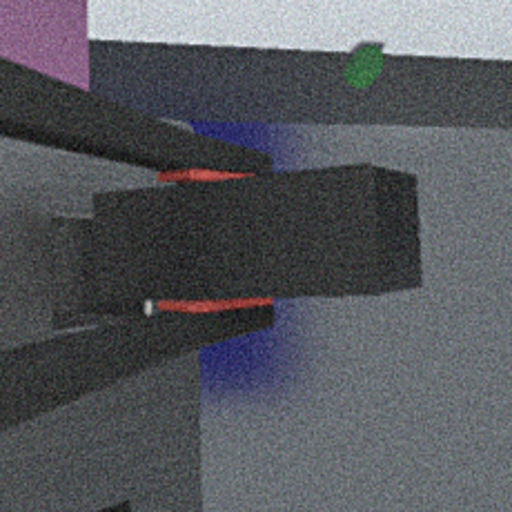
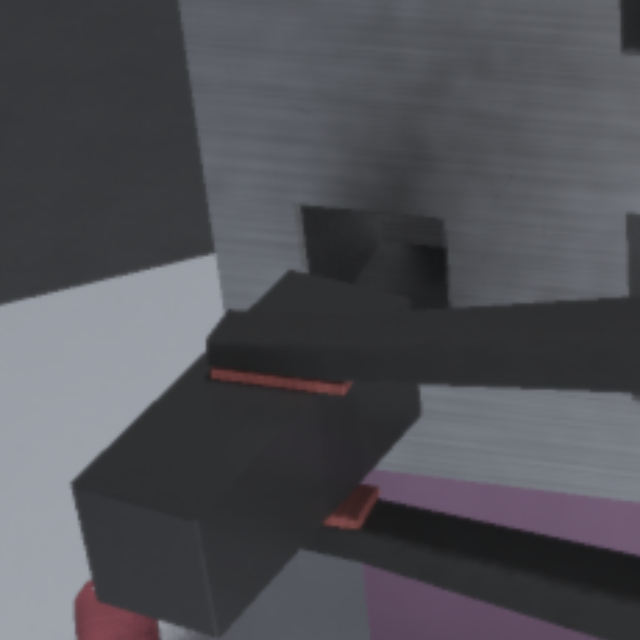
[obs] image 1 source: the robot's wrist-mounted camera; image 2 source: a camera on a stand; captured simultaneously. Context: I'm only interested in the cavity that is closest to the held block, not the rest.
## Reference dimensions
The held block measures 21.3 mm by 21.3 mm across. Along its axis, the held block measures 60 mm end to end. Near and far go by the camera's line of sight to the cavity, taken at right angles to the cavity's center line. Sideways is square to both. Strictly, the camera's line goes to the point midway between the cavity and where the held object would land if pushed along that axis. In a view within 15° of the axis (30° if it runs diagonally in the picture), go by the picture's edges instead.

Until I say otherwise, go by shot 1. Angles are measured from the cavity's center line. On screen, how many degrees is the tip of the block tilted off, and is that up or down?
3°, down
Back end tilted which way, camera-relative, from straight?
Away from the camera.
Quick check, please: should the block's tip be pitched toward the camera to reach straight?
No
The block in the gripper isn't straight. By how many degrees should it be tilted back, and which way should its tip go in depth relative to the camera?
11°, tip away from the camera
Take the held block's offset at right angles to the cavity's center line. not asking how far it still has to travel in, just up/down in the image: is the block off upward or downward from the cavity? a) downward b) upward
b
